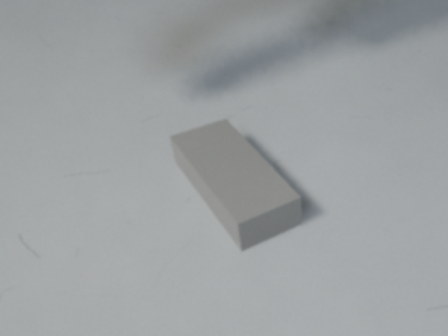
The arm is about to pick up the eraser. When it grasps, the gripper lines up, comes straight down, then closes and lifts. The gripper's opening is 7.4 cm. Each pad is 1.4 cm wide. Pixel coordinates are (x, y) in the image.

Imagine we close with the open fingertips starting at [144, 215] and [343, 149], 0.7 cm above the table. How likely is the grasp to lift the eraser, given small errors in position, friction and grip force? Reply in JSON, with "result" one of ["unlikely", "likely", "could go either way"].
{"result": "likely"}
